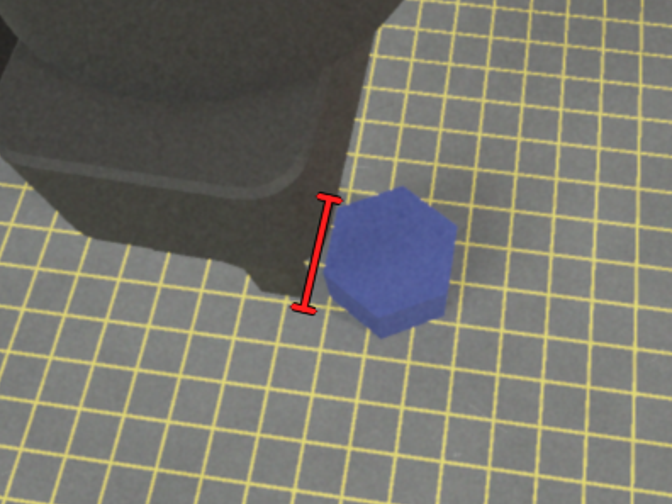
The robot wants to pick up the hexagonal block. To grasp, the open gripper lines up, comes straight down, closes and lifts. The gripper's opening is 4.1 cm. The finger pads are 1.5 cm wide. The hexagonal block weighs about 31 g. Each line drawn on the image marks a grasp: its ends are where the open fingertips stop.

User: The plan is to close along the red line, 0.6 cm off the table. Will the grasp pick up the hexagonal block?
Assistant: No.
